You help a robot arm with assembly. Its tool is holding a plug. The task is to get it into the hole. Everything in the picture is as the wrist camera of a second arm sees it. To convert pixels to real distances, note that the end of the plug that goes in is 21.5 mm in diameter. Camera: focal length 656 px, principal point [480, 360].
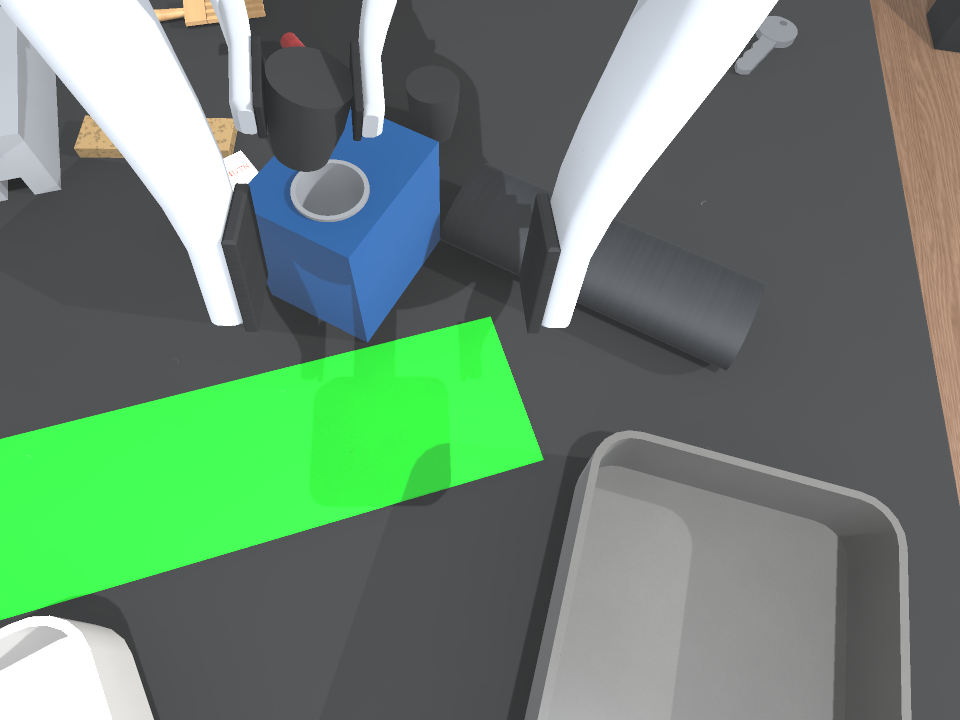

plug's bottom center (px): [301, 150]
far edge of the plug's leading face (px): [296, 130]
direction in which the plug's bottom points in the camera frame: [-0.32, 0.47, 0.82]
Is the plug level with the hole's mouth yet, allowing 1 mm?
no
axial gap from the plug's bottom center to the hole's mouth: 20.5 mm
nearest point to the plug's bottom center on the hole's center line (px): [318, 141]
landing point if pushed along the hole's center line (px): [313, 198]
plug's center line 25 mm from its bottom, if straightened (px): [281, 78]
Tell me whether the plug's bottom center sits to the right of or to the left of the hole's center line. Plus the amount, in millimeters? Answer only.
left, 5.6 mm
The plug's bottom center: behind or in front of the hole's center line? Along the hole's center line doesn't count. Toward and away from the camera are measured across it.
in front
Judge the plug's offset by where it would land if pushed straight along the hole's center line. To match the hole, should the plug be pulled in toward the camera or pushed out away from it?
Pushed out
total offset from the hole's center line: 6.1 mm
